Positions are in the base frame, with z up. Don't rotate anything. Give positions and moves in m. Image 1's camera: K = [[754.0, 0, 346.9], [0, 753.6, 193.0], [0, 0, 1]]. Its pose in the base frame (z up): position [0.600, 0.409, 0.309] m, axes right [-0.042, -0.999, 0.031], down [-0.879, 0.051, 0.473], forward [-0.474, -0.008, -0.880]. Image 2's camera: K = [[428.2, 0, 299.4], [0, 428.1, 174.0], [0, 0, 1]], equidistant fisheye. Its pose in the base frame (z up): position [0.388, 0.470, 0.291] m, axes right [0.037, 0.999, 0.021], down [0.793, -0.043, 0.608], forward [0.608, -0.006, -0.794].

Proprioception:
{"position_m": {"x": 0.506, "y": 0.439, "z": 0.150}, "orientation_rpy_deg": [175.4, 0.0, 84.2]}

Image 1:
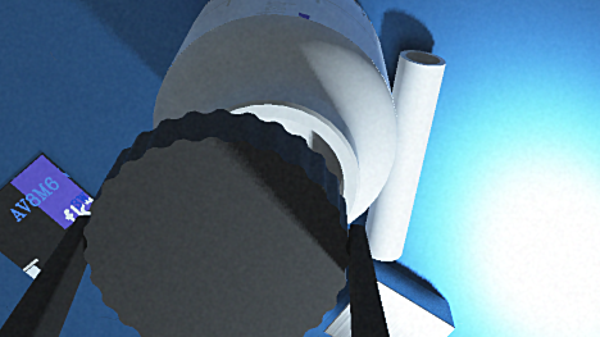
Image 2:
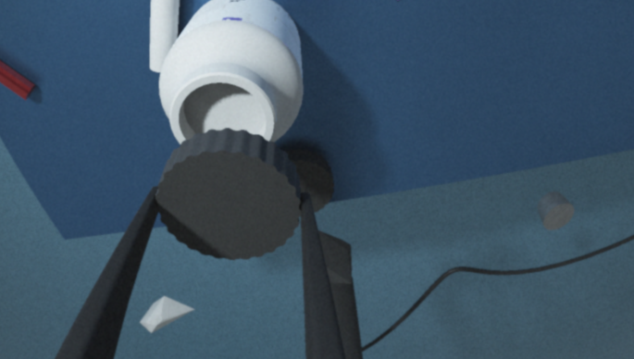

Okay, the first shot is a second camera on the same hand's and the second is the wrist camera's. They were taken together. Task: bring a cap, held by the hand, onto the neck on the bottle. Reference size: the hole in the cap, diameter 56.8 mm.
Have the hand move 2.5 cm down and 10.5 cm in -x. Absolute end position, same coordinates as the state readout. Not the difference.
{"x": 0.401, "y": 0.439, "z": 0.125}
